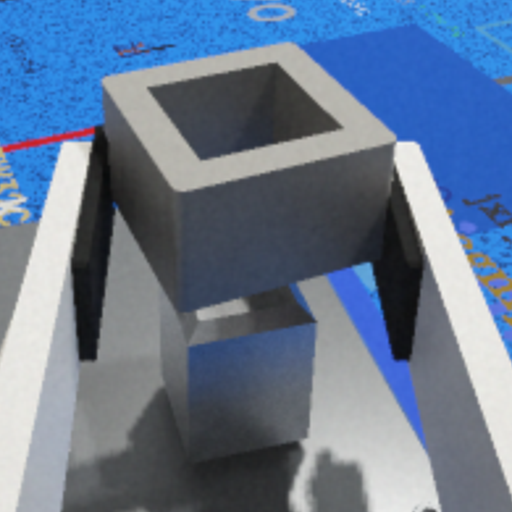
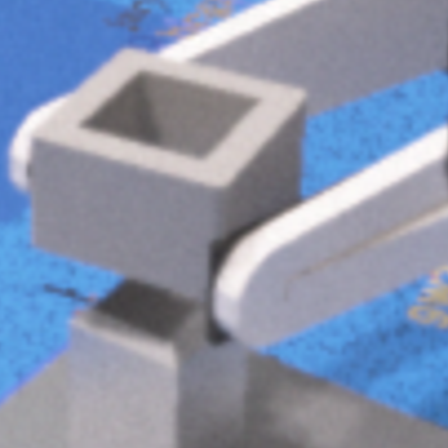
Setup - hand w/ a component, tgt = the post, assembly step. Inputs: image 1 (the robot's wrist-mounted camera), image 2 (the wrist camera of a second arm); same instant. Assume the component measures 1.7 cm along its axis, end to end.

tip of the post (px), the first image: [234, 279]
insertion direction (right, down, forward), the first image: [0.00, 0.87, 0.49]
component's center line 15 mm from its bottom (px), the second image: [170, 125]
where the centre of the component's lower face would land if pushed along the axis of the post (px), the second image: [168, 294]
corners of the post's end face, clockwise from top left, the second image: [89, 307], [146, 262], [228, 294], [172, 343]
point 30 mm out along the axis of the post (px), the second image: [161, 103]

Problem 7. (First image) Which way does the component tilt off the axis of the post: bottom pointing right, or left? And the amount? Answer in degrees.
0.0 degrees
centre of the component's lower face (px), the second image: [169, 225]
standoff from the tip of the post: 11.0 mm

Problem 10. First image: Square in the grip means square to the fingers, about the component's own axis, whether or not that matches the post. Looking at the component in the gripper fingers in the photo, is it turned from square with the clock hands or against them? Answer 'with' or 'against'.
against

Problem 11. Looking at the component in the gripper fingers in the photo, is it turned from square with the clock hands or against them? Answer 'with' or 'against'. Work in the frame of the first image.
against
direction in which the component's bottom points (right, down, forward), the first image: [0.00, 0.87, 0.49]
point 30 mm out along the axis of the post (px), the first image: [238, 83]
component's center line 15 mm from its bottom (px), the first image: [241, 120]

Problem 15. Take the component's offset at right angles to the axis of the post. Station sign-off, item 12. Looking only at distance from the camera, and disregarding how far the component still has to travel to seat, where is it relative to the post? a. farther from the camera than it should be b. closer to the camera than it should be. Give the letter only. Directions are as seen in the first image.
b
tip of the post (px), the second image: [158, 301]
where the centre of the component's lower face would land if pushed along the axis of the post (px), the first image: [237, 288]

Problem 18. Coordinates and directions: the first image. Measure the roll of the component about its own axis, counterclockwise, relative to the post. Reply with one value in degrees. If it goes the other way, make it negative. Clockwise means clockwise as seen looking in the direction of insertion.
7.5

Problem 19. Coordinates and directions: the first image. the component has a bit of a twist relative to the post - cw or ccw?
ccw

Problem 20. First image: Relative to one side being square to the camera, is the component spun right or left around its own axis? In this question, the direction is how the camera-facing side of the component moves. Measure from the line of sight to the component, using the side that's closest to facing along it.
right
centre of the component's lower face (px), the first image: [239, 222]

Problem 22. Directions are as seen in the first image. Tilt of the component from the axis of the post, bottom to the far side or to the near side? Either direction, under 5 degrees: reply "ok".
ok

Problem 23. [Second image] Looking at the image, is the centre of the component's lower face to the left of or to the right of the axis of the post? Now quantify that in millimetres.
right, 1.2 mm

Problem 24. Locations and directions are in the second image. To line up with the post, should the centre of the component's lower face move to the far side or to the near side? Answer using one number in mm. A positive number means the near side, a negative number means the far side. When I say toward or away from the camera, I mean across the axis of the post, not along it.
1.6

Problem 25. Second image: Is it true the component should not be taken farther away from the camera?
Yes
